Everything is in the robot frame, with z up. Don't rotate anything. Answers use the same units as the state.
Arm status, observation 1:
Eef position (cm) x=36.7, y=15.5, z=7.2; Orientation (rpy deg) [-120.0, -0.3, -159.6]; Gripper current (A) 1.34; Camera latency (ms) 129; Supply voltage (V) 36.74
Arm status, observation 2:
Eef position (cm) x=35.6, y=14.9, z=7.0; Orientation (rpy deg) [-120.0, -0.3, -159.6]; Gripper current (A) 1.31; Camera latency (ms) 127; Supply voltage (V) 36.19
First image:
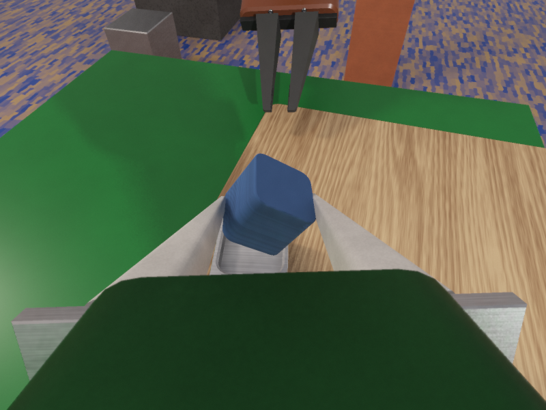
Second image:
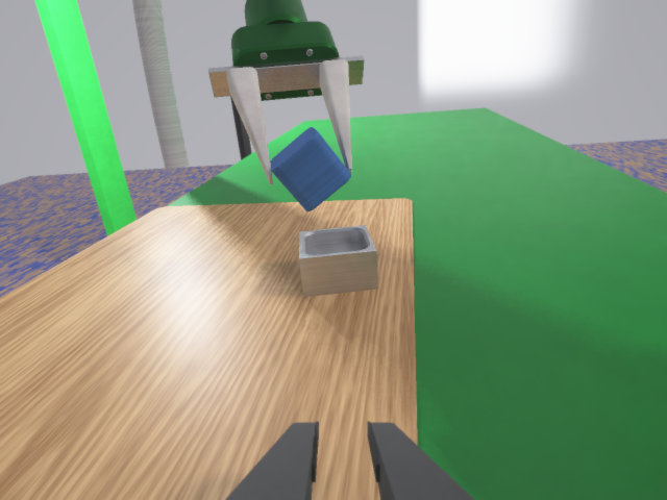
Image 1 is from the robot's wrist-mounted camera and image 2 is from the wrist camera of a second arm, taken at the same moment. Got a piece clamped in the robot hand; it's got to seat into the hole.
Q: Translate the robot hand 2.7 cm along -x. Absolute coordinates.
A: x=32.9, y=14.9, z=7.0

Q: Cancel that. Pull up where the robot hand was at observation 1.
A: x=36.7, y=15.5, z=7.2

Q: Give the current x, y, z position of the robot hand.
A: x=35.6, y=14.9, z=7.0
